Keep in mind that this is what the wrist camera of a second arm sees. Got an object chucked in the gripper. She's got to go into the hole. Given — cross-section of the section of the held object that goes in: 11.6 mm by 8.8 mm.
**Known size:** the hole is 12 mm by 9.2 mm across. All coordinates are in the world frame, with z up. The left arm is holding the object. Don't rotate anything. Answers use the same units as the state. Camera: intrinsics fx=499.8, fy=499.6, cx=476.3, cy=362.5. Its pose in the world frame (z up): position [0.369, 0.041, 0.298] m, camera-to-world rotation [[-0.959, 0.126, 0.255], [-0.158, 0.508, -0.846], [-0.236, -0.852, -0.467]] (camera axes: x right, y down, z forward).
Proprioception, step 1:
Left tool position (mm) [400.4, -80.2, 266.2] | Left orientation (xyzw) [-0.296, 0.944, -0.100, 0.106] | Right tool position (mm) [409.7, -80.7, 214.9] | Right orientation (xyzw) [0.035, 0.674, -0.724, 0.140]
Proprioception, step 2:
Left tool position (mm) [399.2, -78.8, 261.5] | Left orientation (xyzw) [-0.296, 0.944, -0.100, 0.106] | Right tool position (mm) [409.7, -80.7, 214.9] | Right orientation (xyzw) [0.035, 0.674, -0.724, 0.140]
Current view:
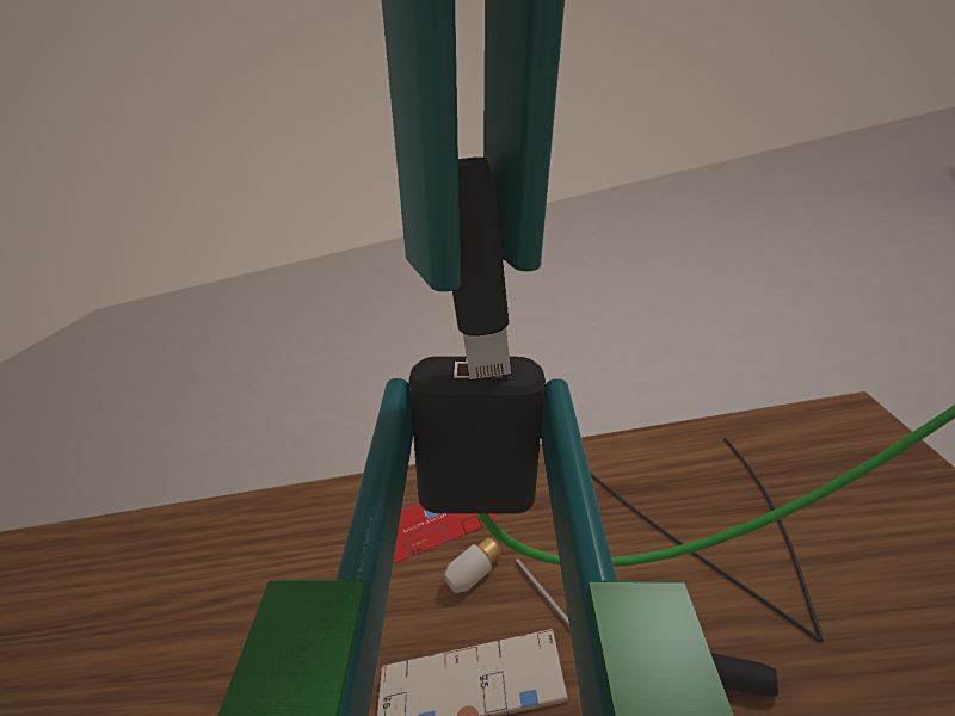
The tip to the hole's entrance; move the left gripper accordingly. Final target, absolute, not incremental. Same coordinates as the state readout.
[403.0, -80.8, 261.3]
